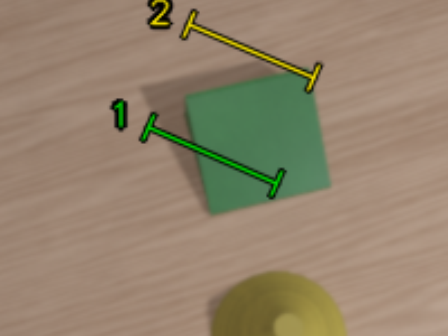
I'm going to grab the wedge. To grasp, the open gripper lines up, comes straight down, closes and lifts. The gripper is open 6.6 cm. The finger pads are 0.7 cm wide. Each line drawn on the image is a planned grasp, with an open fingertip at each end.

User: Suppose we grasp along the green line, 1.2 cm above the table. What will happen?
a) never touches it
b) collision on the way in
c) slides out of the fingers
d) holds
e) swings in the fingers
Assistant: c
